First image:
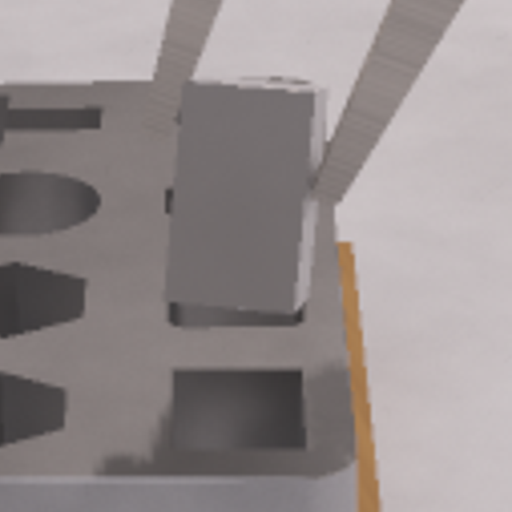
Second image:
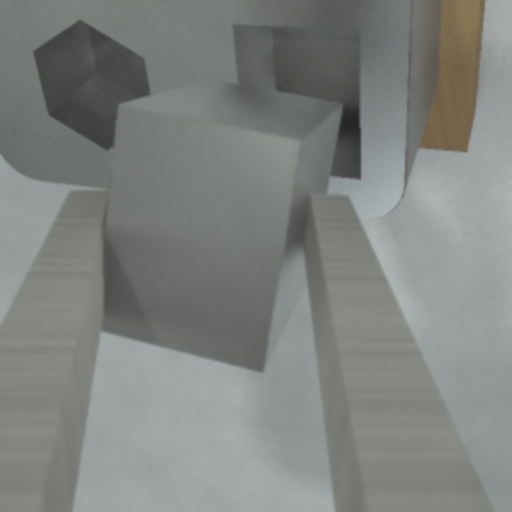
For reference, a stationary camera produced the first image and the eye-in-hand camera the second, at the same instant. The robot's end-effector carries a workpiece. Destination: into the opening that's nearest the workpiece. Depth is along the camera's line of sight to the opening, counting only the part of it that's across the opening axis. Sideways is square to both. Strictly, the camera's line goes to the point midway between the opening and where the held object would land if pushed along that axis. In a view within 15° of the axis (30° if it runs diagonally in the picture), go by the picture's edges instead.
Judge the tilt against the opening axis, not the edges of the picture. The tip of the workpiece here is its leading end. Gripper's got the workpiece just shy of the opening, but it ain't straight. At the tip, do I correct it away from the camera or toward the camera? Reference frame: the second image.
Toward
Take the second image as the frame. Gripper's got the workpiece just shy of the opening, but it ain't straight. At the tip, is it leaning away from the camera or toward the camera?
Away
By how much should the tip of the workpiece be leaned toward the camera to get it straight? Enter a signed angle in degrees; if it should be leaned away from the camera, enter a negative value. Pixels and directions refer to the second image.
20°
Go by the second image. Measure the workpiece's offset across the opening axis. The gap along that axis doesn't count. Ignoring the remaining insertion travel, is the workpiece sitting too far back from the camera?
Yes.
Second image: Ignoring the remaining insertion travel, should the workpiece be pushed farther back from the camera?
No.
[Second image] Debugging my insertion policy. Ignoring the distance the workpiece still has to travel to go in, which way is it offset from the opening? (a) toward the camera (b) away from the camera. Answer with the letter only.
b
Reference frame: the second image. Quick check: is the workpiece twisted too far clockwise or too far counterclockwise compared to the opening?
clockwise
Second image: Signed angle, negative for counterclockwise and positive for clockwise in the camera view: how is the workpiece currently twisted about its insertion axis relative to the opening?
8°
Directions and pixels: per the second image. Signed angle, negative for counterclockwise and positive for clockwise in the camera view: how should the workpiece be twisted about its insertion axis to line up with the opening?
-8°
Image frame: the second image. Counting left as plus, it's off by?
-1 mm
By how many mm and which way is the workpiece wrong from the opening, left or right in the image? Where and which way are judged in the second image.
1 mm right
